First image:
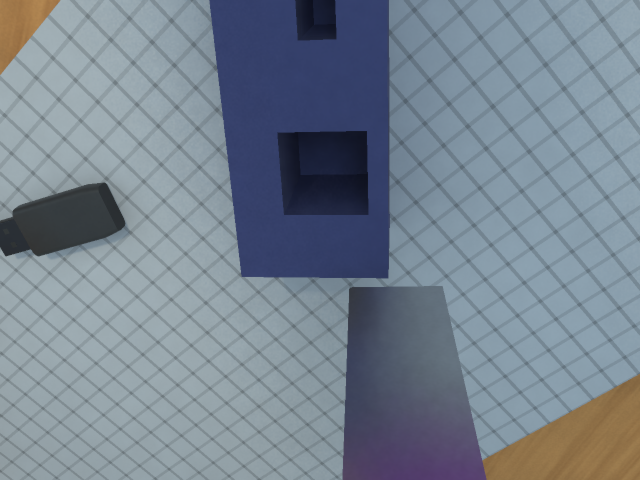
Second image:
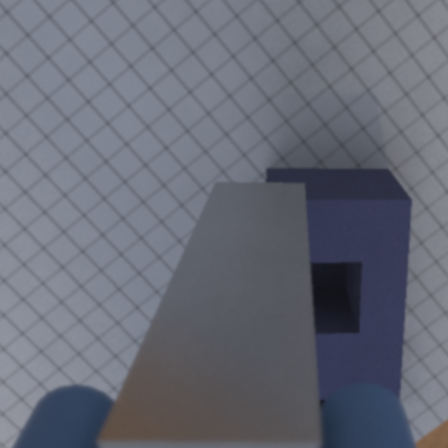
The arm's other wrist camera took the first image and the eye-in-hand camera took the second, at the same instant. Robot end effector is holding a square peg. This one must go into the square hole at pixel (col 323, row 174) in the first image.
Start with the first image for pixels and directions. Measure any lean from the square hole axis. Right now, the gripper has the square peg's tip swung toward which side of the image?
Left
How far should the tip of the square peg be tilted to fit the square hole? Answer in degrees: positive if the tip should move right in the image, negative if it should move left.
+3°
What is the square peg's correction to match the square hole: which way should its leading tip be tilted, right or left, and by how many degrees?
Right, 3 degrees
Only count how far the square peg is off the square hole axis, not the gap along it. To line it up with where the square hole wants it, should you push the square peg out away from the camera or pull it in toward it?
Pull in
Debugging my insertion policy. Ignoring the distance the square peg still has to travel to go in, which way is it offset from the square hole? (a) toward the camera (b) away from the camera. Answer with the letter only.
b
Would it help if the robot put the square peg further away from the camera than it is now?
No
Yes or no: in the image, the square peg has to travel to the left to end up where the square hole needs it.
Yes
